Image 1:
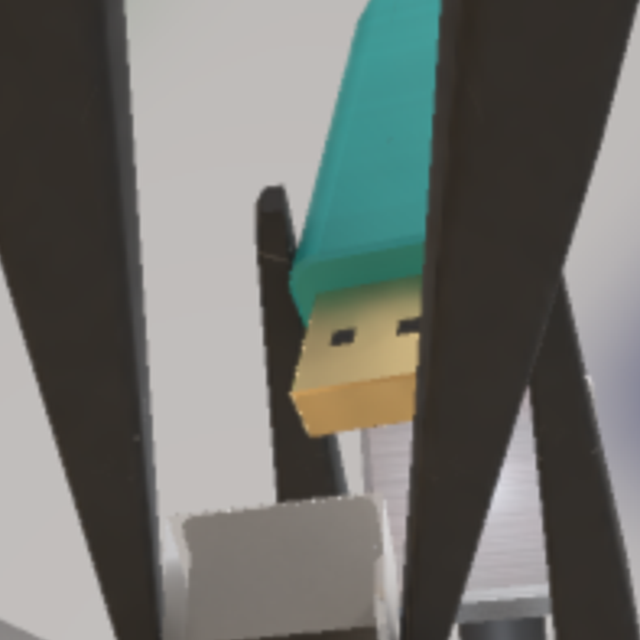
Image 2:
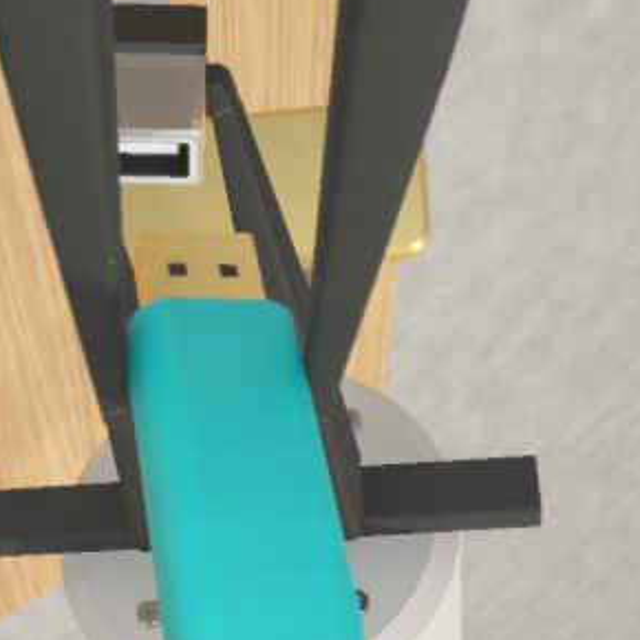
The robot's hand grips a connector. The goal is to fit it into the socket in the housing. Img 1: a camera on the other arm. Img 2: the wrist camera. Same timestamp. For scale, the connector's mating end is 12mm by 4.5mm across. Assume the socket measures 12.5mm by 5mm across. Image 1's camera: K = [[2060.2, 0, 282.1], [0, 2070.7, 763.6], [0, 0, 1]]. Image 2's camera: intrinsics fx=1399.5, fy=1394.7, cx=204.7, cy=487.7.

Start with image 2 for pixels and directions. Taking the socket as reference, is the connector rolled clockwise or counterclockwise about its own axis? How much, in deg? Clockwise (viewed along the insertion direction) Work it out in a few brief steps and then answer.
Across its tip, its midline runs from (135, 243) to (247, 247)
Matched to the socket, that would run from (134, 251) to (248, 240)
So it's rolled about 10° clockwise
=> Clockwise, 10 degrees
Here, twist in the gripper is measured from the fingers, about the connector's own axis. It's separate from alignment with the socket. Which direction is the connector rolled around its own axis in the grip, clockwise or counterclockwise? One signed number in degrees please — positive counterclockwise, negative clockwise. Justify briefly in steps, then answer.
Across its tip, its midline runs from (135, 243) to (247, 247)
Square in the fingers, that would run from (134, 251) to (248, 240)
So it's rolled about 10° clockwise
=> -10
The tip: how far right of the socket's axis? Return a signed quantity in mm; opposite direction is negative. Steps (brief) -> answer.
Tip at (191, 245), socket at (132, 158)
Gap along the axis ≈ 12.3 mm
Pushed straight in, it lands at (195, 165)
Its miss has a component of 62.8 px right
Scale that way ≈ 9.2 px/mm
Offset = 62.8 / 9.2 = 6.8 mm
=> 6.8
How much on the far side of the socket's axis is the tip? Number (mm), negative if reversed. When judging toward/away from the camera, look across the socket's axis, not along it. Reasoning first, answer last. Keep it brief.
Tip at (191, 245), socket at (132, 158)
Gap along the axis ≈ 12.3 mm
Pushed straight in, it lands at (195, 165)
Its miss has a component of 2.2 px farther from the camera
Scale that way ≈ 7.02 px/mm
Offset = 2.2 / 7.02 = 0.3 mm
=> 0.3
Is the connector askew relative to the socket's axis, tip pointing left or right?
Left
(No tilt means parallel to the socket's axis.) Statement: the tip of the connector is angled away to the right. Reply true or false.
false
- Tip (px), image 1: (374, 405)
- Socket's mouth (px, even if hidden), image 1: (283, 539)
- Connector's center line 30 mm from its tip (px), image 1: (425, 161)
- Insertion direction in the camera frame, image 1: [-0.01, 0.77, -0.64]
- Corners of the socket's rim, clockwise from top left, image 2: (73, 139), (190, 142), (190, 177), (76, 175)
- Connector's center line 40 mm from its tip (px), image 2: (251, 570)
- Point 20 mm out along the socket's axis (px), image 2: (122, 294)
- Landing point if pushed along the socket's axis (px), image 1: (377, 520)
